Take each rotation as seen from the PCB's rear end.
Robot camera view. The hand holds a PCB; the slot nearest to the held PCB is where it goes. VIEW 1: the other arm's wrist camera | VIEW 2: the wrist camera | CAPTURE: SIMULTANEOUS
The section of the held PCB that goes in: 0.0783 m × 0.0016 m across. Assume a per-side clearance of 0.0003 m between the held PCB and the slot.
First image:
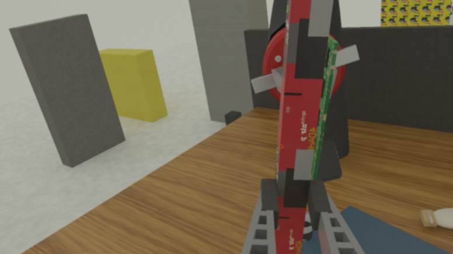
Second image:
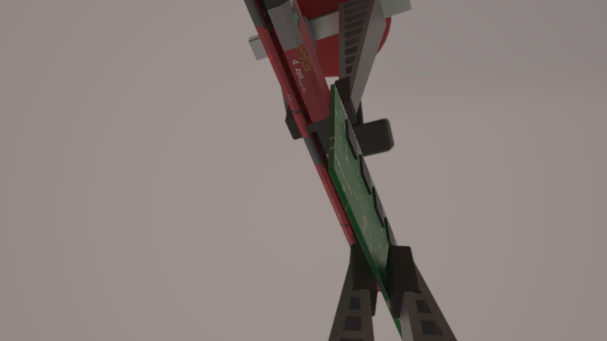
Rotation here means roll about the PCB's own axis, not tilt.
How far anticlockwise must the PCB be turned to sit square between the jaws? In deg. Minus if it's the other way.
-24
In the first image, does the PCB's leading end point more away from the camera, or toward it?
Toward
